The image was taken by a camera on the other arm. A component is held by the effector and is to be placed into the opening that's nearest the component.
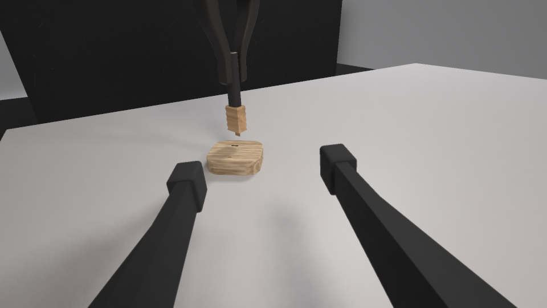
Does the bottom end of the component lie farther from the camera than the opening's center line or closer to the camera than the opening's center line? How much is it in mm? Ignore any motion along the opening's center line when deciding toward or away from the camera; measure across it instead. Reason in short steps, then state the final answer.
Tip at x=237, y=135, opening at x=234, y=145
Gap along the axis ≈ 8.2 mm
Pushed straight in, it lands at x=238, y=144
Its miss has a component of 1.3 px farther from the camera
Scale that way ≈ 0.46 px/mm
Offset = 1.3 / 0.46 = 2.8 mm
Final answer: farther, 2.8 mm
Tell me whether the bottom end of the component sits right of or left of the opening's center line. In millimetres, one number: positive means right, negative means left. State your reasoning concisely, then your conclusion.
Tip at x=237, y=135, opening at x=234, y=145
Gap along the axis ≈ 8.2 mm
Pushed straight in, it lands at x=238, y=144
Its miss has a component of 3.7 px right
Scale that way ≈ 1.13 px/mm
Offset = 3.7 / 1.13 = 3.3 mm
Final answer: 3.3
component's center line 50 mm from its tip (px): x=232, y=78
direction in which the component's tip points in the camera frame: [0.02, 0.88, 0.47]
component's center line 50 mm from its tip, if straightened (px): x=233, y=77
